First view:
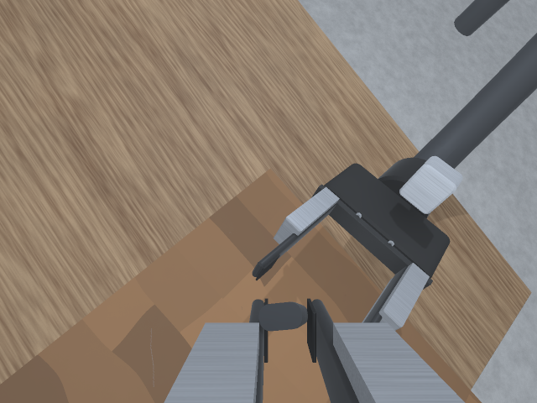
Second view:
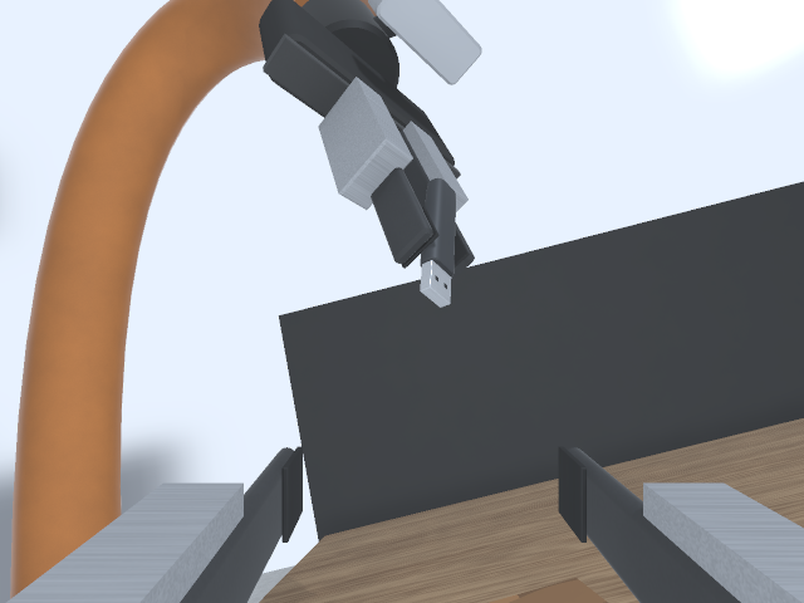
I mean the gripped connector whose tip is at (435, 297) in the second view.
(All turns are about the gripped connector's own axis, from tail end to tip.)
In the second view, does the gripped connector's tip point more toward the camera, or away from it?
toward

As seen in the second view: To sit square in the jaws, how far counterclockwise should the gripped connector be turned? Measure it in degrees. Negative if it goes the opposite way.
5

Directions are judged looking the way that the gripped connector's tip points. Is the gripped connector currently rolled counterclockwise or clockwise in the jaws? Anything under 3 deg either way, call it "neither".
counterclockwise

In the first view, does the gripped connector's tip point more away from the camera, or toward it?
away
